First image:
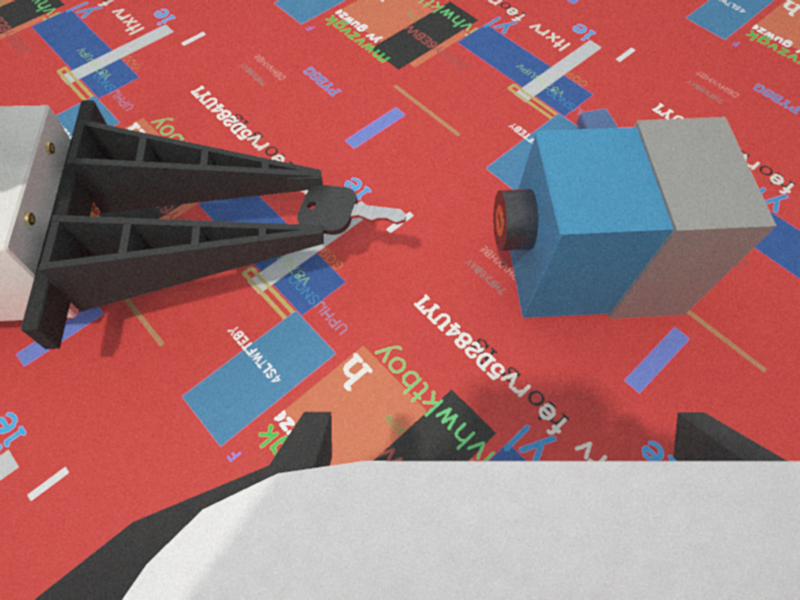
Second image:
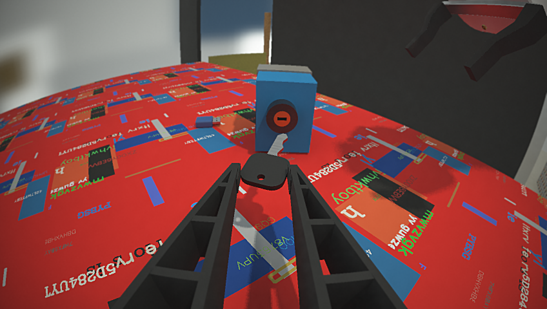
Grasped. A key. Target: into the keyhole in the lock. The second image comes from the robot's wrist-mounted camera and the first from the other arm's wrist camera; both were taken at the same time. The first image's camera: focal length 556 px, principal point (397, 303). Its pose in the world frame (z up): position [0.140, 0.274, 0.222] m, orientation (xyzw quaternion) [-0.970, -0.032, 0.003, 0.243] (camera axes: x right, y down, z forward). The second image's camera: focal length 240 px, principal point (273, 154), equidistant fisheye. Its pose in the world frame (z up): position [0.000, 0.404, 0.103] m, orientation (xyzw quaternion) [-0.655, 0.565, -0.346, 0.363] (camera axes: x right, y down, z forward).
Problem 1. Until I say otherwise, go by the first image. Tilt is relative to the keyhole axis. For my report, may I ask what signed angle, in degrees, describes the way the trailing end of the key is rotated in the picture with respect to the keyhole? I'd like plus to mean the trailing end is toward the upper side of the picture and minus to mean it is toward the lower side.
+9°
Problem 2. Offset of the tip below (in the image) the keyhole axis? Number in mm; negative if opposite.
-2.6
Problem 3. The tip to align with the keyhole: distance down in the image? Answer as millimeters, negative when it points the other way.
2.6
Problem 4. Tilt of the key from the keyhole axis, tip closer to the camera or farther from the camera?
Closer
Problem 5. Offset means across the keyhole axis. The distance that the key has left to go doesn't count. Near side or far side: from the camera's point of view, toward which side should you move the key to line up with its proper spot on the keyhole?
Far side
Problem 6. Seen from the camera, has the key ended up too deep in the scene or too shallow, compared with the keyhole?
Too shallow
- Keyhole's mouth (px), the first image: (499, 220)
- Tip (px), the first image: (405, 218)
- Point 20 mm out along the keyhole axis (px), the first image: (451, 223)
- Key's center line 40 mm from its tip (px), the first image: (315, 207)
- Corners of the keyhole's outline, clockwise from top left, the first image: (498, 211), (501, 226), (500, 229), (497, 215)
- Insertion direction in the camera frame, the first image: [1.00, -0.05, 0.04]
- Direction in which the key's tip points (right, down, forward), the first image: [0.95, 0.15, -0.26]
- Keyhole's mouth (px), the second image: (282, 118)
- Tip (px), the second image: (284, 135)
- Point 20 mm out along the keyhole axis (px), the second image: (283, 129)
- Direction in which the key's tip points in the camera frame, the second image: [0.32, -0.60, 0.74]
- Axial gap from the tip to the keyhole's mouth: 39.2 mm
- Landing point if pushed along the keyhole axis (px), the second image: (282, 113)
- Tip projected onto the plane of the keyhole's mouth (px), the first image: (501, 214)
